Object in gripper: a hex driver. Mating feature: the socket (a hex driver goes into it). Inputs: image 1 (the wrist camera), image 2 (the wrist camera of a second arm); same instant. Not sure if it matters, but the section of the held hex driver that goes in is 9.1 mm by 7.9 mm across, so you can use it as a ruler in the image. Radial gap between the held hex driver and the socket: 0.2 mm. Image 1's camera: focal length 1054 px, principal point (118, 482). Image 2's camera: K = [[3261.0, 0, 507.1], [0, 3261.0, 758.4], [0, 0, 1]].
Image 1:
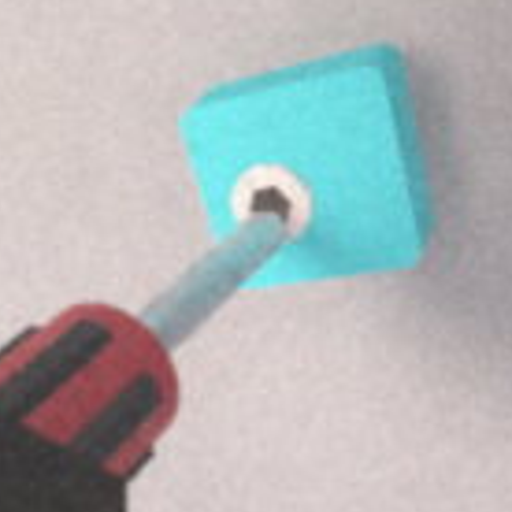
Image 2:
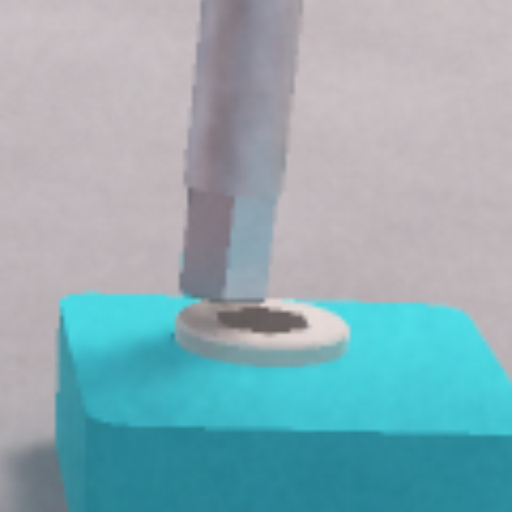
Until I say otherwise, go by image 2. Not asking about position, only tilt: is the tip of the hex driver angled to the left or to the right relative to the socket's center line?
Left

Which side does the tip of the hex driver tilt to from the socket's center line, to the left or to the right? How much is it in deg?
Left, 2.8°

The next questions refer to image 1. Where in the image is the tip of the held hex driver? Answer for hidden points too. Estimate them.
(267, 229)

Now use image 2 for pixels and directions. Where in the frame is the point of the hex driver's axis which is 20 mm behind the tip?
(244, 79)

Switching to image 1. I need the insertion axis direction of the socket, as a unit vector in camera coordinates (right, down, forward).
[0.41, -0.59, 0.69]

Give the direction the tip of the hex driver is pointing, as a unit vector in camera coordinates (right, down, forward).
[0.51, -0.54, 0.67]

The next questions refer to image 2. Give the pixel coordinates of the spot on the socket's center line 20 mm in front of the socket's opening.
(275, 105)

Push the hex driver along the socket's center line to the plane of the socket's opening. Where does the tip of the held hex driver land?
(220, 316)

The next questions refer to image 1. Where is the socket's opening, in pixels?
(270, 207)

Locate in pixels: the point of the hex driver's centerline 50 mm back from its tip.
(144, 343)

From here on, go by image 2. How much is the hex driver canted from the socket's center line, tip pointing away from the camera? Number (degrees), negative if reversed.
-6.0

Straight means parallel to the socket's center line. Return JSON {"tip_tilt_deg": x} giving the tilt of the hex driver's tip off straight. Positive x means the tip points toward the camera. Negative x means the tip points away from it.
{"tip_tilt_deg": 6.0}

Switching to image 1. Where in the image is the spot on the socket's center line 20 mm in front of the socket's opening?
(236, 251)

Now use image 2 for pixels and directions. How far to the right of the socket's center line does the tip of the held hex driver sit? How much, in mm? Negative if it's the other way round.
-3.9

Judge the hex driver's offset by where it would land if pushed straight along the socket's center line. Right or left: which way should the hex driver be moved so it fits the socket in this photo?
right

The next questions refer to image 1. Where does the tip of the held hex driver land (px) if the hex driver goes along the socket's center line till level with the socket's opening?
(270, 225)

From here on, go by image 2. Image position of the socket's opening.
(262, 320)

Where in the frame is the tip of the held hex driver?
(221, 297)
